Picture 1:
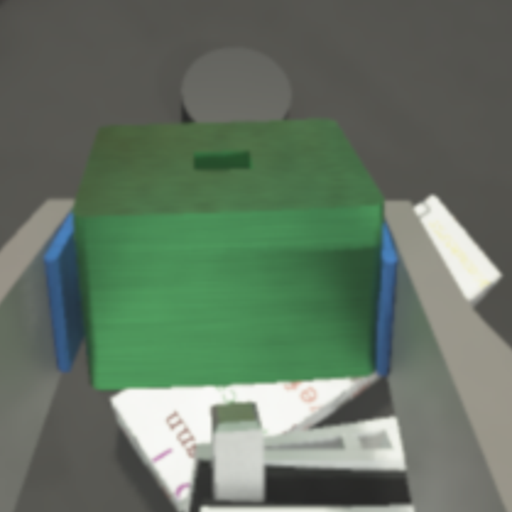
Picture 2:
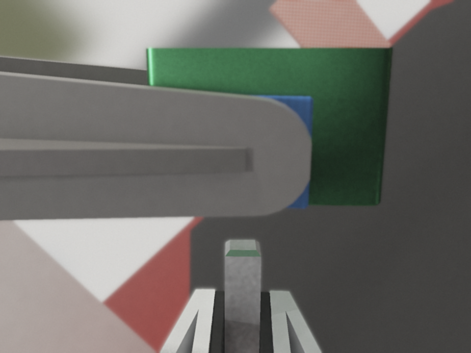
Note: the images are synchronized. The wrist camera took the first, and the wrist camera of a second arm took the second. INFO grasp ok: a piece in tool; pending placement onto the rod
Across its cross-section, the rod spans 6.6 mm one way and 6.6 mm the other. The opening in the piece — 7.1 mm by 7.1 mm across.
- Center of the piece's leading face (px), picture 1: (226, 316)
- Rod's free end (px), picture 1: (235, 411)
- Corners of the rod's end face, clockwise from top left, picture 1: (216, 403), (251, 400), (255, 420), (219, 423)
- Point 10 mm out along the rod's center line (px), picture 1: (234, 350)
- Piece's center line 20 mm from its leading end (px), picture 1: (223, 175)
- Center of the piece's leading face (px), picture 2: (263, 176)
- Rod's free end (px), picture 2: (242, 244)
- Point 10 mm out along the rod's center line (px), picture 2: (243, 193)
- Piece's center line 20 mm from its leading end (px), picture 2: (265, 62)
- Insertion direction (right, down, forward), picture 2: [-0.01, 0.97, 0.25]
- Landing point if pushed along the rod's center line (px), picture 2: (262, 243)
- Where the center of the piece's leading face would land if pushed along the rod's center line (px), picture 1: (228, 397)

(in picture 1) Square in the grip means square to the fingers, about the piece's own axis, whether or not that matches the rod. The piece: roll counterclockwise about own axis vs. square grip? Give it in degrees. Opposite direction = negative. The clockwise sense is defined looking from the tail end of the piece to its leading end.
5.9

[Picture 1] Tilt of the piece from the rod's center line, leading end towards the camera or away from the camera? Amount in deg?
Away, 0.4°

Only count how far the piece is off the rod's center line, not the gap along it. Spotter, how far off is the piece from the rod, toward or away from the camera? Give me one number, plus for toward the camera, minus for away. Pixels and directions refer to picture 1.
-3.6 mm

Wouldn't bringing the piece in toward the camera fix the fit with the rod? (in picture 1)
Yes

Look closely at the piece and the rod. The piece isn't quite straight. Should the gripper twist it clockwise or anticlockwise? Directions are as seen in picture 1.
anticlockwise

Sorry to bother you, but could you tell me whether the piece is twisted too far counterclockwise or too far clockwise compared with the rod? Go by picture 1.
Clockwise

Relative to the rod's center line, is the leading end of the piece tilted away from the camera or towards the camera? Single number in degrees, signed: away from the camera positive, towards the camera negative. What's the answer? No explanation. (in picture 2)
-0.2
